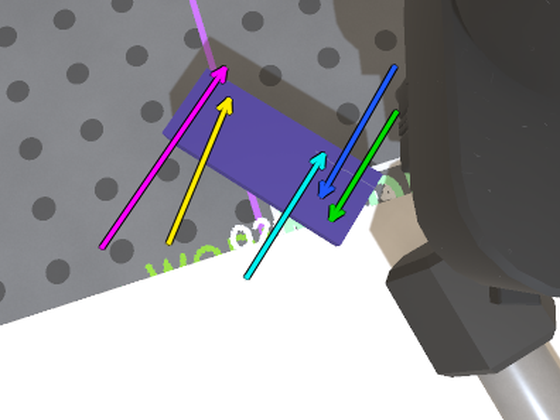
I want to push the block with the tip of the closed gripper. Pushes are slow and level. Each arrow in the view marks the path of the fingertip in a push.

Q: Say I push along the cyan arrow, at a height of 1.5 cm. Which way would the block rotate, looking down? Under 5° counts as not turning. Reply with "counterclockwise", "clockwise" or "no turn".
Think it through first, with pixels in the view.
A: The push goes from [246, 277] to [323, 154].
In the view, it goes mostly up.
The center of mass is at [272, 159].
The push's line passes right of the center of mass.
Pushing up, right of the center of mass, turns it counterclockwise.
Answer: counterclockwise
